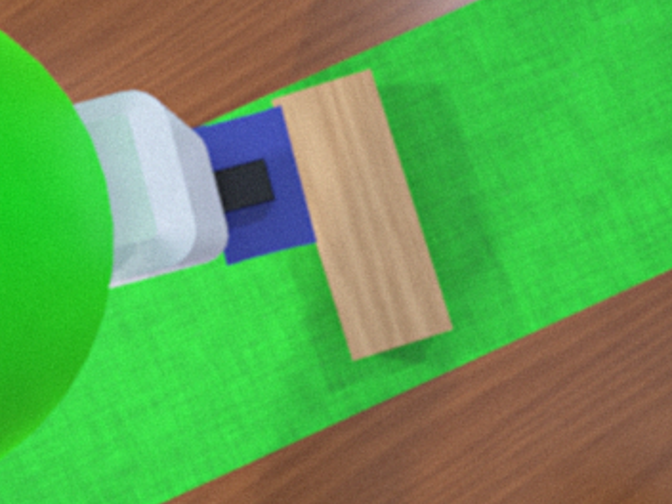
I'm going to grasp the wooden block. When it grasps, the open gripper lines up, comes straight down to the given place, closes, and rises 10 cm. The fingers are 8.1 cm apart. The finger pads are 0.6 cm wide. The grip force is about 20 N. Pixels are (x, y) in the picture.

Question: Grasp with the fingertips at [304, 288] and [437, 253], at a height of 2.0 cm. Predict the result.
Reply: It's held firmly, and lifts cleanly.
